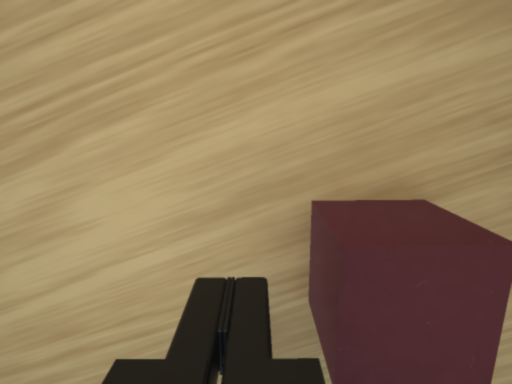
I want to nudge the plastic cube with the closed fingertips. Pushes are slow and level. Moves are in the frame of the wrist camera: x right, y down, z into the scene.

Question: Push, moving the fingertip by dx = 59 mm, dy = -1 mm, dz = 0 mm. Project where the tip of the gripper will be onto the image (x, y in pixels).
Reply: [387, 291]

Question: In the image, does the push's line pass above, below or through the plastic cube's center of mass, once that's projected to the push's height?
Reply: Through it

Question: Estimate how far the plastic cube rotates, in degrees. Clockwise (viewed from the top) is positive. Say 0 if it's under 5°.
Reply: 0

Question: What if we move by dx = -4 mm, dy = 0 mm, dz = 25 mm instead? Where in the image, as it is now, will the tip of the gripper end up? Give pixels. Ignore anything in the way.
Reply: [226, 276]
